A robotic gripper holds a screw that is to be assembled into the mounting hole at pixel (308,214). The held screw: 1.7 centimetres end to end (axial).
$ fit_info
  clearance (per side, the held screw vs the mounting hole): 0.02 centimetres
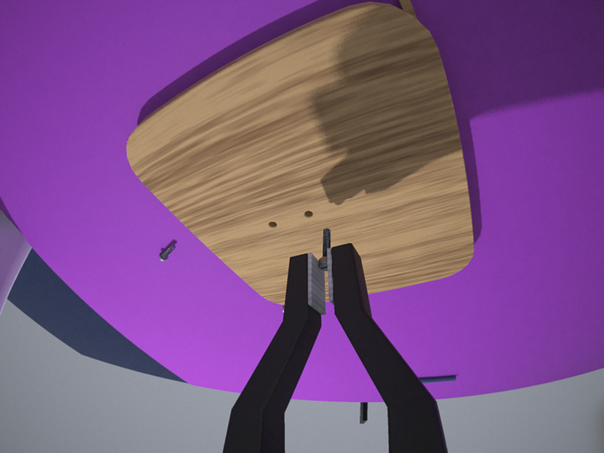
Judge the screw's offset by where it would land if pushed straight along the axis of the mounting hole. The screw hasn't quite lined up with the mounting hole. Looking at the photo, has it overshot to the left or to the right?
It has overshot to the right.
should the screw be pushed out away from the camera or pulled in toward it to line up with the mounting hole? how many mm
pushed out away from the camera, 1.8 mm
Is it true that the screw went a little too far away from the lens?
No
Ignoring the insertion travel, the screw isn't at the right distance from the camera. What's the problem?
It's too close to the camera.
